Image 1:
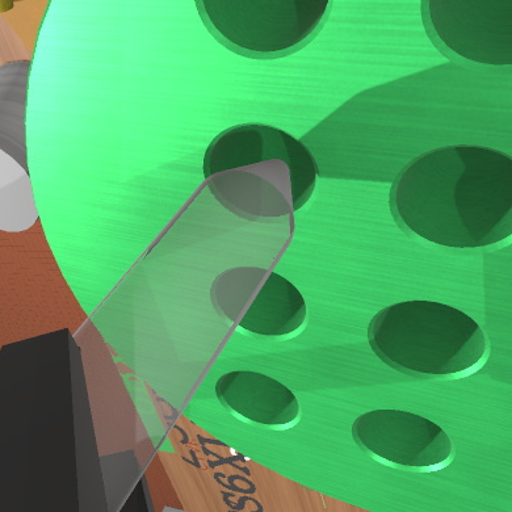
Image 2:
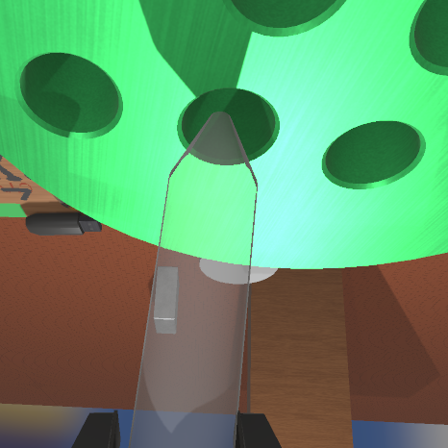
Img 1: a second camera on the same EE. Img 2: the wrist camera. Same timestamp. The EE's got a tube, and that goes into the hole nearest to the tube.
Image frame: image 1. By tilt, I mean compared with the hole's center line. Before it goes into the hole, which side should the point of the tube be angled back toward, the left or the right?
It should be angled back toward the left.
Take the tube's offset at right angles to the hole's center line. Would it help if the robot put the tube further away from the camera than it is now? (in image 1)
Yes
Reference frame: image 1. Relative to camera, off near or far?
Near
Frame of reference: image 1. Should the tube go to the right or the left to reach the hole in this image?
The left
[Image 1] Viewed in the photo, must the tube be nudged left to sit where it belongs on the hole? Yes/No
Yes
